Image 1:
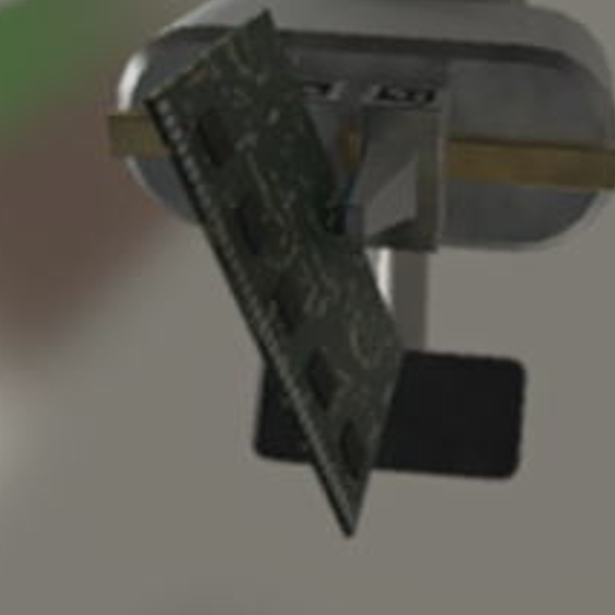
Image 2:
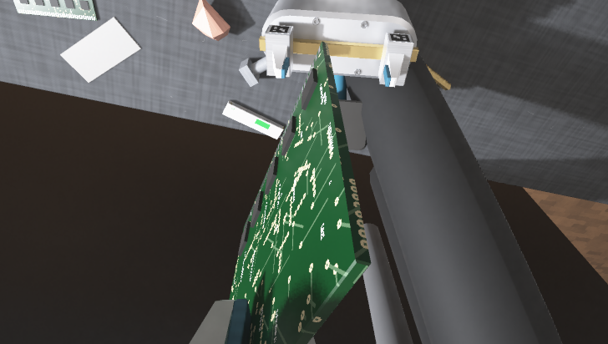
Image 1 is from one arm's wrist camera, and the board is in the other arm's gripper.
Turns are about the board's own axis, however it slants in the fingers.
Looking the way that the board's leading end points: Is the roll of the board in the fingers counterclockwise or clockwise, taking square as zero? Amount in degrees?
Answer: Clockwise, 22 degrees
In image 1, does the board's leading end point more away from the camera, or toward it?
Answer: Toward
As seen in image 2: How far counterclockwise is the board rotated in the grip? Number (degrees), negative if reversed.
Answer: -22
